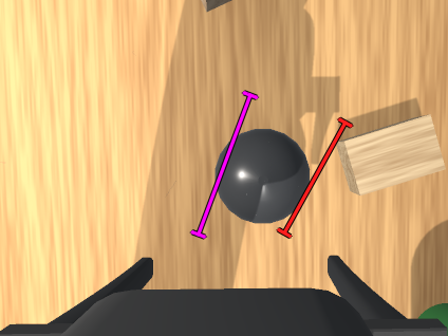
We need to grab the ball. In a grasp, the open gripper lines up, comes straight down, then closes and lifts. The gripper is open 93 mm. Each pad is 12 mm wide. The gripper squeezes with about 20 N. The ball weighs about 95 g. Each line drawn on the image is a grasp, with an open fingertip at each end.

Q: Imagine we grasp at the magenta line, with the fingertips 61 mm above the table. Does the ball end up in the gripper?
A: No
